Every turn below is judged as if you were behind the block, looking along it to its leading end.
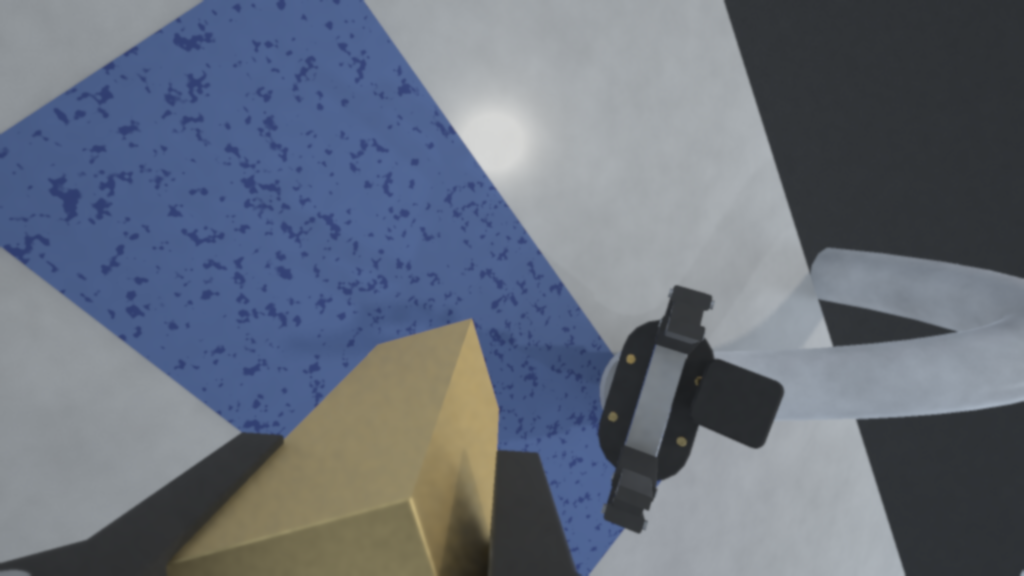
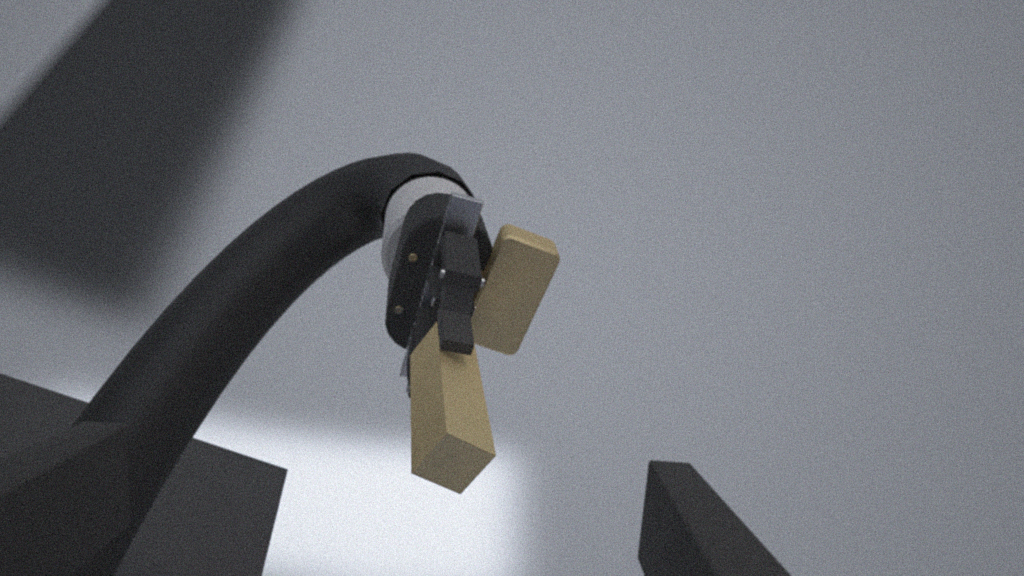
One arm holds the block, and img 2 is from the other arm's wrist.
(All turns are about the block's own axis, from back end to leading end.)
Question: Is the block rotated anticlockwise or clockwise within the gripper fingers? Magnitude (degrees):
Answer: Anticlockwise, 20°
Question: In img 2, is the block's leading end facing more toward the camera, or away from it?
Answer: Toward
